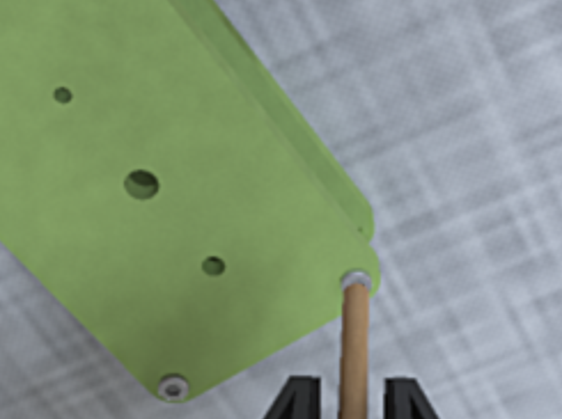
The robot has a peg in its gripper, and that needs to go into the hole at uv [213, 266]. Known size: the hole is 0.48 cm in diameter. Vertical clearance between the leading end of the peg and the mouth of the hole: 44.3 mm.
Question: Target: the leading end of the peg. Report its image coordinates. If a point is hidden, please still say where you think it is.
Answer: (355, 292)

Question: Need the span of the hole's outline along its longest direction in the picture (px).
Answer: 24 px

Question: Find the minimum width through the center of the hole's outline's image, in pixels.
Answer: 20 px

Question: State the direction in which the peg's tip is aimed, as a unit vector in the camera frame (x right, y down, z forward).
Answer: [0.01, -0.49, 0.87]

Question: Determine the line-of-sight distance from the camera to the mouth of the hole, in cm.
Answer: 23.0 cm

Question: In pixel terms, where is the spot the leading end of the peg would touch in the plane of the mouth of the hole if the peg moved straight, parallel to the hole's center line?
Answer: (345, 160)

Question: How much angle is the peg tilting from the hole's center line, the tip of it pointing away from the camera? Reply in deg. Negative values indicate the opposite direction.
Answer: 0

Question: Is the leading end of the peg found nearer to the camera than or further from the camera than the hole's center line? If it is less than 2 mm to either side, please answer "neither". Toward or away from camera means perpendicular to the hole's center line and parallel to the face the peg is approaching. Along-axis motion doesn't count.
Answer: nearer

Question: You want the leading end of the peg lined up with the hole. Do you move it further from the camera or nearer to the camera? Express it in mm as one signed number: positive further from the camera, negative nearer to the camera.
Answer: +25

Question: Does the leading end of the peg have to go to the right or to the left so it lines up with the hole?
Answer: left

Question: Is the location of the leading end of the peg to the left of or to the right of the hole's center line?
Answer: right

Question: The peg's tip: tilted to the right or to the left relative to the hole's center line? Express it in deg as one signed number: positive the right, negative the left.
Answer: +3

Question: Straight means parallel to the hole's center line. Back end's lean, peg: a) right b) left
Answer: b

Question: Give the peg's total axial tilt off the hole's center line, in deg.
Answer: 3 degrees
